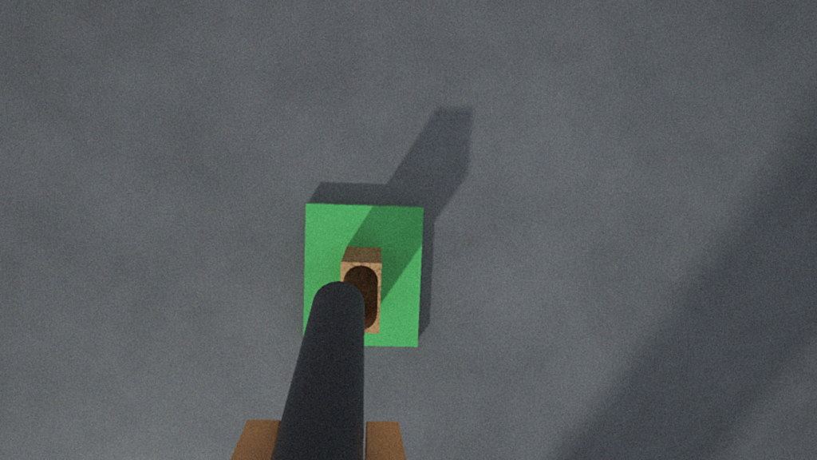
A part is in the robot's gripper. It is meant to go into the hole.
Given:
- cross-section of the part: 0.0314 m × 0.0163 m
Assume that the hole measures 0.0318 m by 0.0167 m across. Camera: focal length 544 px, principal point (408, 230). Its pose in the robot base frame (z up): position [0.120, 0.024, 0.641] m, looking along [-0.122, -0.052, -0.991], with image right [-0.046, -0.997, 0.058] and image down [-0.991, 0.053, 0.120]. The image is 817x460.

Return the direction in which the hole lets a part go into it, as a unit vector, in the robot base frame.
[0.00, 0.00, -1.00]
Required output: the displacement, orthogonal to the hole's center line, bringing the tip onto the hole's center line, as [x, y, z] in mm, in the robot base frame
[-12.1, -3.8, 0.0]
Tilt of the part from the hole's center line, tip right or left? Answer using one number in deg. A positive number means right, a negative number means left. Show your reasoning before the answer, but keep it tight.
Tip at (338, 328)
50 mm back along its center line: (327, 417)
If it were straight, that would be at (322, 394)
The difference has a component of 3.9 px right
At about 4.44 px/mm, that's 3.9 / 4.44 = 0.9 mm
Its rear end leans asin(0.9 / 50) = 1° that way, so its tip points left
So: -1
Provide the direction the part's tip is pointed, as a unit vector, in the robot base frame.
[0.11, 0.01, -0.99]
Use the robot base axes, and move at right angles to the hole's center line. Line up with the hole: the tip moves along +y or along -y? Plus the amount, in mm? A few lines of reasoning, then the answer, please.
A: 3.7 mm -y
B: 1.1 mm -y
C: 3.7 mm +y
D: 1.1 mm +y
Move right ≈ 4.3 mm, along [-0.05, -1.00, 0.00]
Move down in the image ≈ 11.9 mm, along [-1.00, 0.05, 0.00]
y: 4.3 × -1.0 + 11.9 × 0.05 = -3.7 mm
So: A
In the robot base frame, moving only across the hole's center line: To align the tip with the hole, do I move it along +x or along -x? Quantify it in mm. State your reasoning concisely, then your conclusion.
Move right ≈ 4.3 mm, along [-0.05, -1.00, 0.00]
Move down in the image ≈ 11.9 mm, along [-1.00, 0.05, 0.00]
x: 4.3 × -0.05 + 11.9 × -1.0 = -12.1 mm
So: 12.1 mm -x
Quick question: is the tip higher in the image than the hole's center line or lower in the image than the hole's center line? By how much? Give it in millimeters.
11.9 mm higher
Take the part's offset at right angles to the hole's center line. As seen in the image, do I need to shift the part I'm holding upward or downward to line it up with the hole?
downward
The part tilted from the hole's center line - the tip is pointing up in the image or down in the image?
Up
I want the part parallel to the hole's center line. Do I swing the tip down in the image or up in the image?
Down
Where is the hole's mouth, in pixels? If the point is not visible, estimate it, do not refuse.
(360, 298)
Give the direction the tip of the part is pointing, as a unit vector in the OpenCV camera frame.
[-0.08, -0.23, 0.97]
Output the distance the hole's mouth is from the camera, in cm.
26.3 cm
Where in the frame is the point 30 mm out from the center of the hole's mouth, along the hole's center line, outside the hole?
(358, 315)
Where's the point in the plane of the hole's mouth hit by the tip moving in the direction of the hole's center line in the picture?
(350, 273)
